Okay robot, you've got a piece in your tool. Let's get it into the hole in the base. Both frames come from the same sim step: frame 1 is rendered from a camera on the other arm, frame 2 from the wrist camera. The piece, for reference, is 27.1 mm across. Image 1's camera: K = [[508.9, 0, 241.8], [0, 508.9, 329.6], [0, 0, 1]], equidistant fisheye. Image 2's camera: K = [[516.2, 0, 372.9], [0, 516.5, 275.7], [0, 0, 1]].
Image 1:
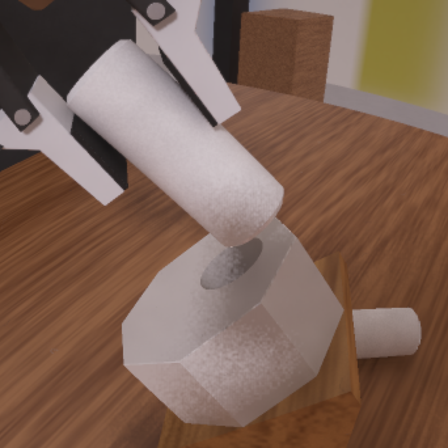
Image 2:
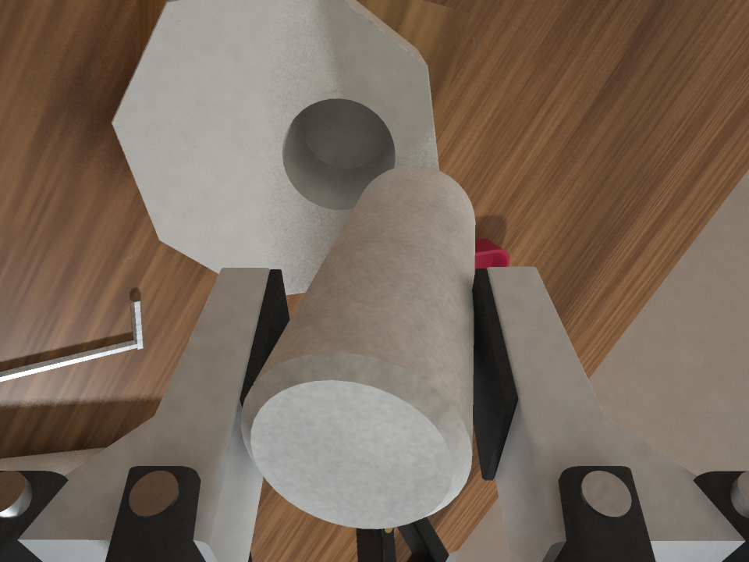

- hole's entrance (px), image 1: (230, 262)
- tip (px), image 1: (256, 219)
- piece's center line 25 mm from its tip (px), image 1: (201, 166)
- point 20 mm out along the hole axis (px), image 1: (198, 221)
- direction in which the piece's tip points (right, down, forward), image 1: [0.68, 0.57, 0.46]
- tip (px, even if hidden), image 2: (415, 220)
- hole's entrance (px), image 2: (338, 157)
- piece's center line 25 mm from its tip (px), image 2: (400, 272)
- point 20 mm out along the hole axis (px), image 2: (332, 185)
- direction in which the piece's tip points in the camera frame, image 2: [0.18, -0.48, 0.86]
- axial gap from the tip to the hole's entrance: 13.4 mm
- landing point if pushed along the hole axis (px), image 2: (411, 199)
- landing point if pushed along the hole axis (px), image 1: (277, 249)
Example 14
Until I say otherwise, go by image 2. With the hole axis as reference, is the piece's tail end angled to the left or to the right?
left
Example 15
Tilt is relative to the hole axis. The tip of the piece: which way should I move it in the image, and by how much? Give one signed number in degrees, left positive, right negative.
10°
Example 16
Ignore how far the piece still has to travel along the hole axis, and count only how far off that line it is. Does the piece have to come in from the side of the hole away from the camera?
Yes
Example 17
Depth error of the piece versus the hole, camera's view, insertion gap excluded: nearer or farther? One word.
farther
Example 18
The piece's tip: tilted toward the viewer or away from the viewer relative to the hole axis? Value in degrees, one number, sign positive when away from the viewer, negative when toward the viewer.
0
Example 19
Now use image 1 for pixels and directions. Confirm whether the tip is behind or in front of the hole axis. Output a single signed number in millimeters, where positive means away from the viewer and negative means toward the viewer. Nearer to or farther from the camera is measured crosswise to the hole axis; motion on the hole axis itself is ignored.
-13.6
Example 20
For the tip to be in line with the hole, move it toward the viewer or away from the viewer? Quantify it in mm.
13.6 mm away
